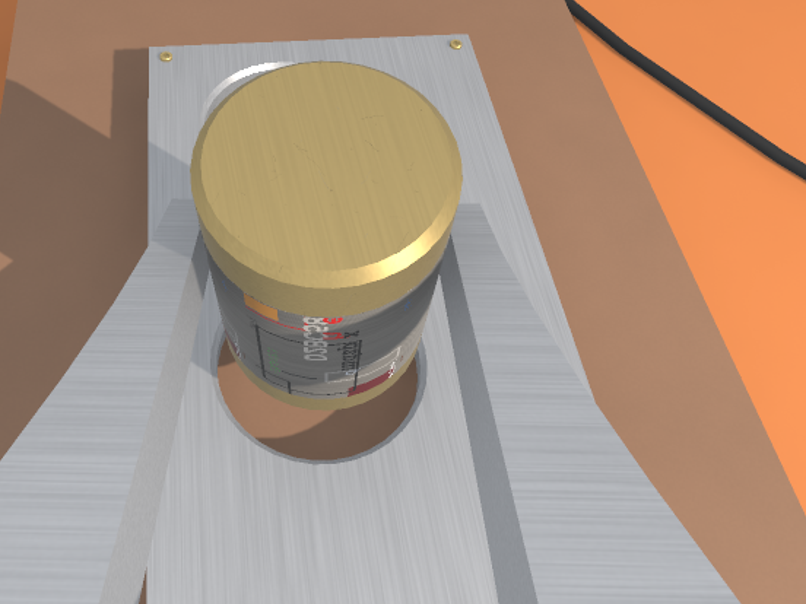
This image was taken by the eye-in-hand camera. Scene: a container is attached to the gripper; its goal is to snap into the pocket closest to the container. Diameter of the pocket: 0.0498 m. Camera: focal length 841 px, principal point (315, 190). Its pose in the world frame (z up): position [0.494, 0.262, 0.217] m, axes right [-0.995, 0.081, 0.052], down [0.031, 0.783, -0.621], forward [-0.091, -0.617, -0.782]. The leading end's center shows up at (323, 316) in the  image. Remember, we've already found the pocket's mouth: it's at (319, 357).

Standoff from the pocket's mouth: 14.3 mm
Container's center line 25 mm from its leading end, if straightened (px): (330, 255)
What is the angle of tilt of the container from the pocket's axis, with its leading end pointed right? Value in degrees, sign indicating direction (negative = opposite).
2
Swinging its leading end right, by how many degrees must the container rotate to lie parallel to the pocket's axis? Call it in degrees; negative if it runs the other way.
-2
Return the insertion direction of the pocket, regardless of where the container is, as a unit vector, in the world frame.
[0.00, 0.00, -1.00]
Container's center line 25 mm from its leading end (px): (324, 267)
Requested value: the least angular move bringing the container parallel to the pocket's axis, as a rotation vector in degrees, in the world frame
[6, -4, 0]
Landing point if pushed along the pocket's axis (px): (319, 345)
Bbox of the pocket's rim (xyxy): [216, 271, 420, 457]
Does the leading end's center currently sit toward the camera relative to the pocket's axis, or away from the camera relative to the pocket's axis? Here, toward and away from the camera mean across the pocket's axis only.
Away
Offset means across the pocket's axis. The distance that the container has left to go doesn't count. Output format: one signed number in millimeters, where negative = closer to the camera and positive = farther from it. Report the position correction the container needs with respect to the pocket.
-3.3
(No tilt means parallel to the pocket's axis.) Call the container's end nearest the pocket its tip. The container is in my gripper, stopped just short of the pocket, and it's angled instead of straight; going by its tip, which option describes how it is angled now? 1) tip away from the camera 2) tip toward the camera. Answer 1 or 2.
1
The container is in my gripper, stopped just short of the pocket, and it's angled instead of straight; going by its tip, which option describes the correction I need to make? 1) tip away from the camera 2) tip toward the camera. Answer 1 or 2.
2
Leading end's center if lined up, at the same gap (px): (322, 328)
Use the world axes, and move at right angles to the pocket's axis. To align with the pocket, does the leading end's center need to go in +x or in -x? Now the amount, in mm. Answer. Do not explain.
0.4 mm +x
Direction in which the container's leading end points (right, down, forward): [0.00, 0.53, 0.85]
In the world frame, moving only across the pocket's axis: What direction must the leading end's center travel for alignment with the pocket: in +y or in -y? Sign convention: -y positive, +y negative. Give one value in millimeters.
-3.3
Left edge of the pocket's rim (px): (218, 345)
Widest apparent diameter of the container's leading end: 179 px
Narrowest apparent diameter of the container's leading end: 165 px
